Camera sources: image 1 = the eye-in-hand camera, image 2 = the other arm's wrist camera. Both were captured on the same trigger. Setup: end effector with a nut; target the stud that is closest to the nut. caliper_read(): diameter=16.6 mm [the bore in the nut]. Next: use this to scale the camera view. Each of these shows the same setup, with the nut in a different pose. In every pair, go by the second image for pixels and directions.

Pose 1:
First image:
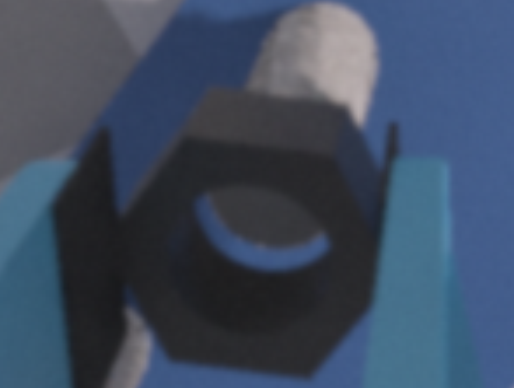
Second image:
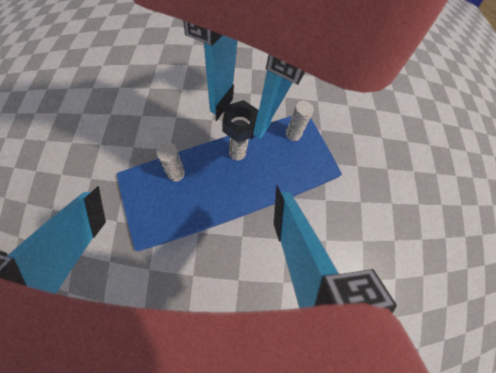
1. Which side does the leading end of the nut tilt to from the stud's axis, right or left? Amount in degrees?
0°
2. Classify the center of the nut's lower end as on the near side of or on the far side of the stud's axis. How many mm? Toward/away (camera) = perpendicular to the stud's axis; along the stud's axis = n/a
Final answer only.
0.1 mm to the near side
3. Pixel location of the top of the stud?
[240, 127]

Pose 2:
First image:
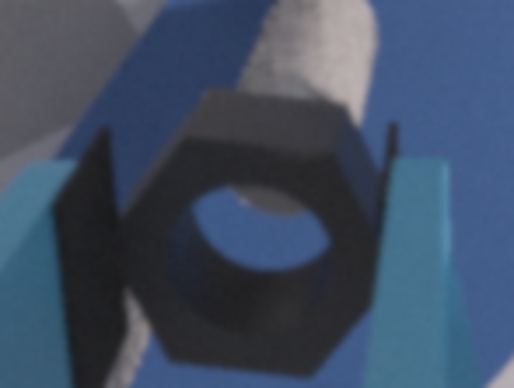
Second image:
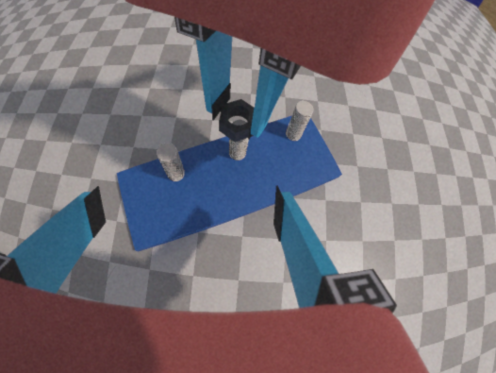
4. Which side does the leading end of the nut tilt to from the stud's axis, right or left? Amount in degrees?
0°
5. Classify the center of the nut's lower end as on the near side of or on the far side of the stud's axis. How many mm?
2.0 mm to the near side
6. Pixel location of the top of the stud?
[240, 127]
